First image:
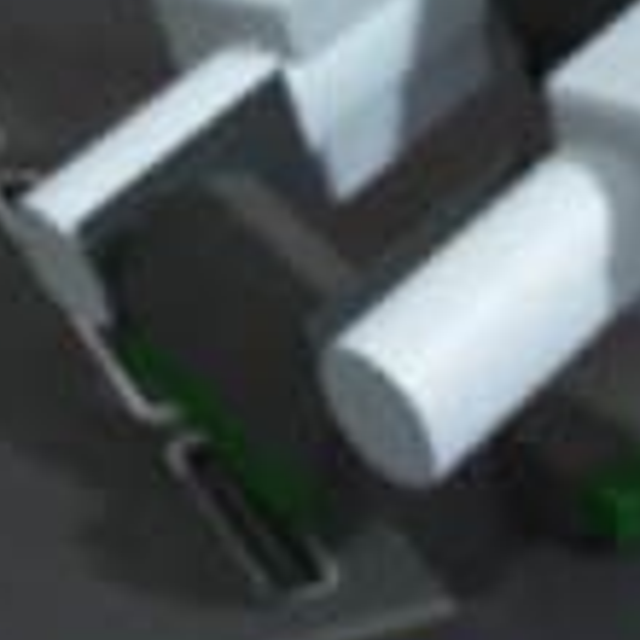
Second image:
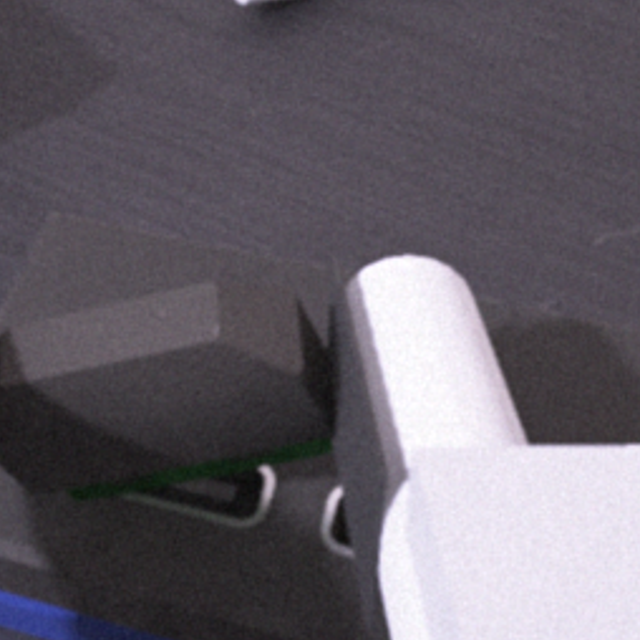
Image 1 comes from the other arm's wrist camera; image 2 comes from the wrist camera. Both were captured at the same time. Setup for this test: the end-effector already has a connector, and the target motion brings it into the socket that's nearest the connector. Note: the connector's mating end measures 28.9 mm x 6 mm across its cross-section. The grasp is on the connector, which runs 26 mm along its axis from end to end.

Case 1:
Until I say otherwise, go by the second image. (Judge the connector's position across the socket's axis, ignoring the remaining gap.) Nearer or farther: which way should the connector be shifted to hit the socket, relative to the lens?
Farther
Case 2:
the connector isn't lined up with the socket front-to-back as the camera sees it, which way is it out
forward, toward the camera
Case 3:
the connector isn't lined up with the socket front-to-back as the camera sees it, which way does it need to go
back, away from the camera
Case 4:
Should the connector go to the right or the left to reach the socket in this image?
The left
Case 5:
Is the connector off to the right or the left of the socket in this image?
The right
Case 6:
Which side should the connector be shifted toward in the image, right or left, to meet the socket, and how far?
Left, 7 mm
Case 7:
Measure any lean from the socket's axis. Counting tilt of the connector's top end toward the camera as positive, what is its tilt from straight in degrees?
6.5°
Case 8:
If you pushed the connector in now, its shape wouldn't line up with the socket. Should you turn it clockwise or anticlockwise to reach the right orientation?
Turn it clockwise.
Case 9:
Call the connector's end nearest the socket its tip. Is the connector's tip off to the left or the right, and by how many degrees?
The right, 17.0°
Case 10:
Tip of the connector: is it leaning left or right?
Right.
